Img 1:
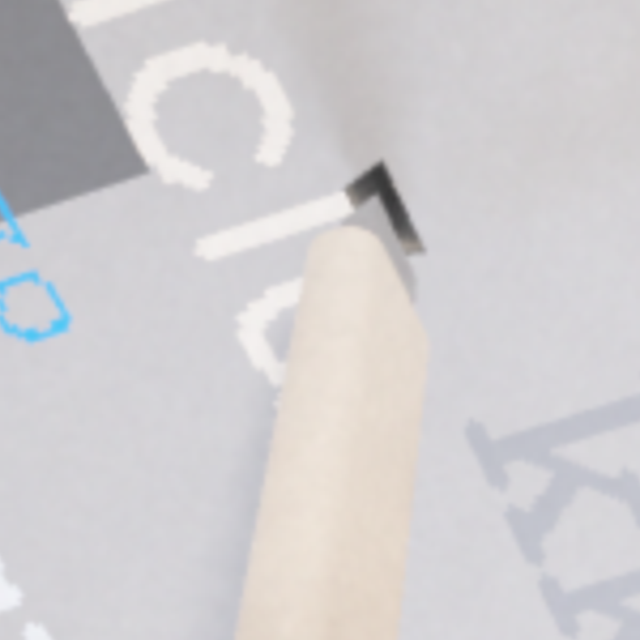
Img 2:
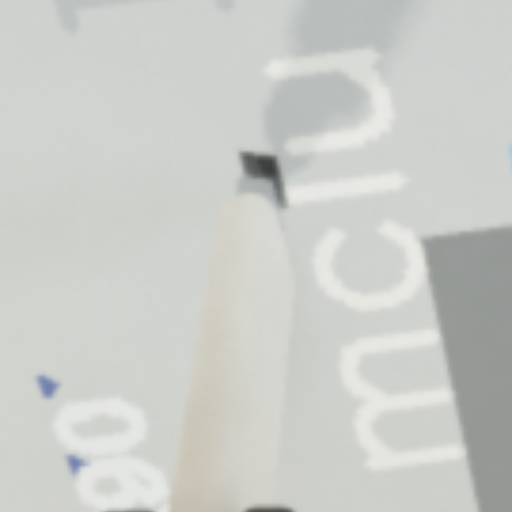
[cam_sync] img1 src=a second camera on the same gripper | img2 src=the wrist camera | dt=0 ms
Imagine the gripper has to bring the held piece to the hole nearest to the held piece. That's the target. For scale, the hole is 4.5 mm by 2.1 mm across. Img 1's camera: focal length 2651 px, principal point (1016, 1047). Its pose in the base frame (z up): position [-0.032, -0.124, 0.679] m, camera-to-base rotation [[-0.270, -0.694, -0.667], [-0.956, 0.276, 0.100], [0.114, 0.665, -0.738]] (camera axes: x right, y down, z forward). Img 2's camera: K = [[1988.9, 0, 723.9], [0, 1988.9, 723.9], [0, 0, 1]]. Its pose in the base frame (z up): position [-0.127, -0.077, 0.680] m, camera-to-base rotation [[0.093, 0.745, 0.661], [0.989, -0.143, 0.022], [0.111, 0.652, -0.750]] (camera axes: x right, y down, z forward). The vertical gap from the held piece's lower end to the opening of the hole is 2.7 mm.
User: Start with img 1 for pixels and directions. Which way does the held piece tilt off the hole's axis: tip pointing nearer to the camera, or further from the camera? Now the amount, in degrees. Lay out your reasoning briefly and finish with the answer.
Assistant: If it were straight, the held piece would be seen about 26° from end-on
It's seen about 26° from end-on
Its tail end leans 26 - 26 = 0°
=> 0°

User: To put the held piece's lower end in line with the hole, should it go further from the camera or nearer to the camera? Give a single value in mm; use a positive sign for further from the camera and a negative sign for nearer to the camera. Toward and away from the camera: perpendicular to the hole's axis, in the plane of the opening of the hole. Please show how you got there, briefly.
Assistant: Img 1: tip at (378, 242), hole at (382, 214)
Img 2: tip at (262, 204), hole at (265, 183)
Let g be the gap along the axis, d the offset away from img 1's camera, and s the offset to the right in img 1
s ≈ 0.0 mm
In img 1 it looks 1.1 mm out along the axis: 0.42 g + 0.91 d = 1.1
In img 2 it looks 1.2 mm out along the axis: 0.44 g - 0.88 d - 0.18 s = 1.2
Solving: g = 2.7 mm, d = 0.0 mm
=> 0.0

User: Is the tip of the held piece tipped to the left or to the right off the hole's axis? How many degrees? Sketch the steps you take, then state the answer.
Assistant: Tip at (378, 242)
20 mm back along its center line: (342, 483)
If it were straight, that would be at (343, 480)
The difference has a component of 0.6 px to the left
At about 28.18 px/mm, that's 0.6 / 28.18 = 0.0 mm
Its tail end leans asin(0.0 / 20) = 0° that way
=> 0°
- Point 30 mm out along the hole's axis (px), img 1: (328, 587)
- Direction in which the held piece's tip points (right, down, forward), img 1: [-0.11, -0.67, 0.73]
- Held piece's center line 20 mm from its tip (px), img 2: (239, 381)
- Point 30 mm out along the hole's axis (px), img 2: (226, 463)
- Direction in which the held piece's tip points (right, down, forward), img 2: [-0.12, -0.65, 0.75]
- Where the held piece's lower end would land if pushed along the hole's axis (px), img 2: (265, 183)
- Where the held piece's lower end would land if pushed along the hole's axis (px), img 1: (382, 214)
